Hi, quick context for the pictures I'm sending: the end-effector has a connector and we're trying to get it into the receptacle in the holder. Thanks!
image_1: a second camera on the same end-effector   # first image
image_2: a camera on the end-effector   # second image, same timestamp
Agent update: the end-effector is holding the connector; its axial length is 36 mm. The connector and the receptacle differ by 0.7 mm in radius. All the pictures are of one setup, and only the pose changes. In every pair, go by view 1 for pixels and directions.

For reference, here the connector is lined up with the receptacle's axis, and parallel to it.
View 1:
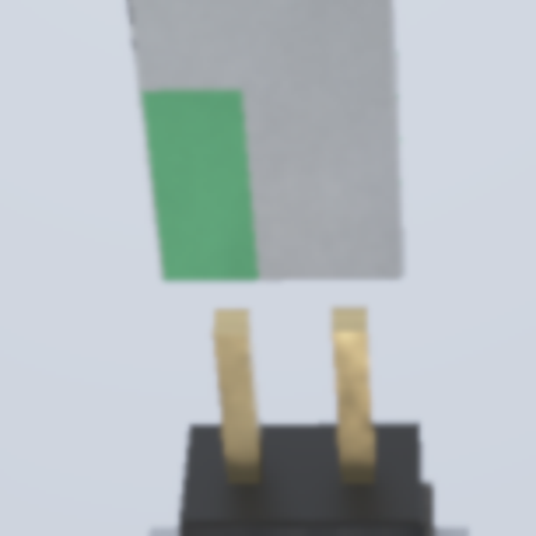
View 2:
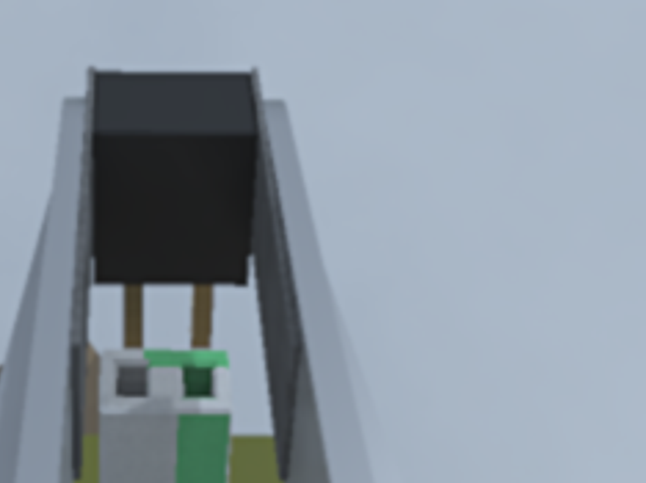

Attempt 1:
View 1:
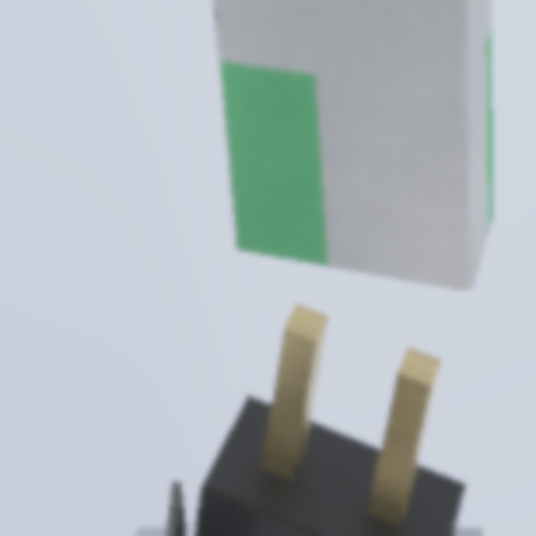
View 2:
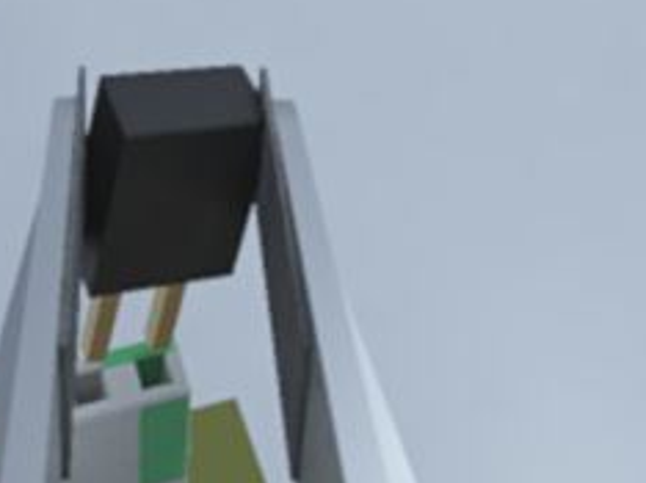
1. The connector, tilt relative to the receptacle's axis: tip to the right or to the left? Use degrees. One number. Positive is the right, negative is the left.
+10
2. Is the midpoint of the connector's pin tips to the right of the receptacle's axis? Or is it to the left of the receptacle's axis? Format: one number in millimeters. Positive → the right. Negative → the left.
-0.6
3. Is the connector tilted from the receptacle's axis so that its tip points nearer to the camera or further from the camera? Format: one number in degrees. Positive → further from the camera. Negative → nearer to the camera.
-3
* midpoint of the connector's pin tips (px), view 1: (362, 343)
